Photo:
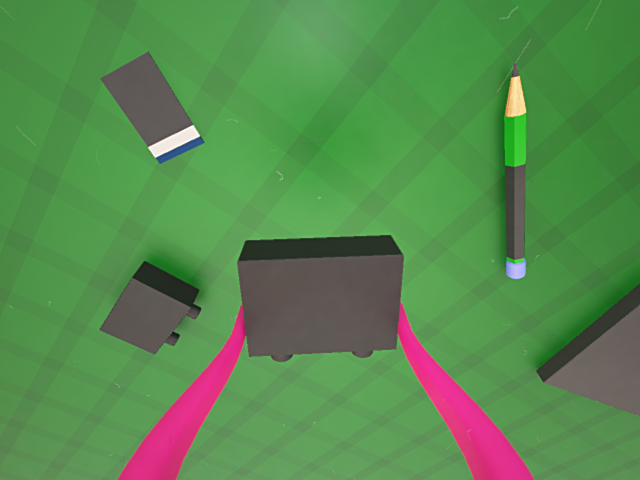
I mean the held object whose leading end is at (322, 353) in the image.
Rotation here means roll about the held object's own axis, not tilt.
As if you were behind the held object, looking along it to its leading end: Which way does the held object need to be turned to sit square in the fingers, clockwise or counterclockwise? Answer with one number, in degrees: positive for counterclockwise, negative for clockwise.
-3

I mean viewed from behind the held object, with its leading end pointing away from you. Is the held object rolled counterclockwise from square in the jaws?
Yes
